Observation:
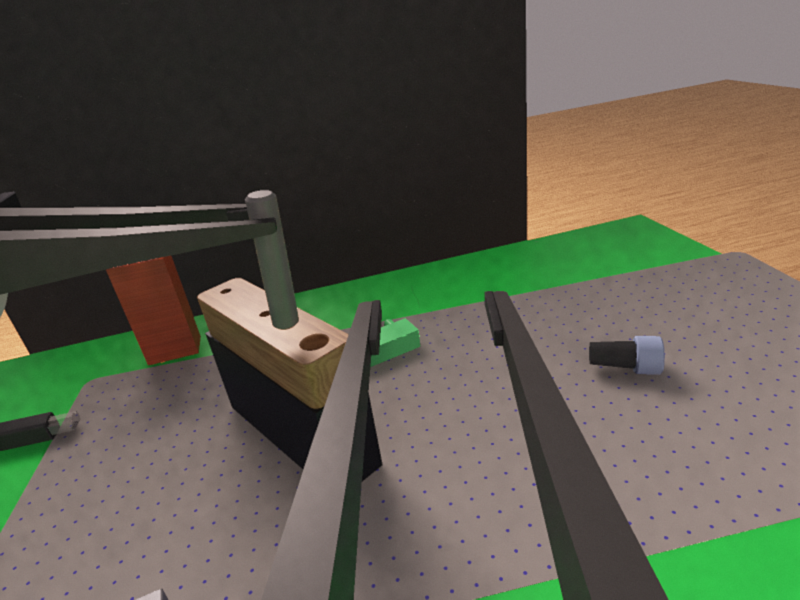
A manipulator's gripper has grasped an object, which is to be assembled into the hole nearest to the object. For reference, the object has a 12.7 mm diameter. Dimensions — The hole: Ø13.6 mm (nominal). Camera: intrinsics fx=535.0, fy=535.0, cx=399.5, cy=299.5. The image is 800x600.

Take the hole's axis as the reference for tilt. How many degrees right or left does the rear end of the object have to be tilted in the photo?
3° left.
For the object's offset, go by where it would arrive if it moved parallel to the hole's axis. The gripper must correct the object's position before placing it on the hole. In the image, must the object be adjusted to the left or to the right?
To the right
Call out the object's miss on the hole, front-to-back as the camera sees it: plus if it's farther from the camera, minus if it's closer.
+4.4 mm
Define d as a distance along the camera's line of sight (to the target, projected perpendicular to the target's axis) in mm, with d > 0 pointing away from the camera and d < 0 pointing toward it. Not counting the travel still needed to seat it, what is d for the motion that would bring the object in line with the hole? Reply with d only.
-4.4
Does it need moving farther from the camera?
No.
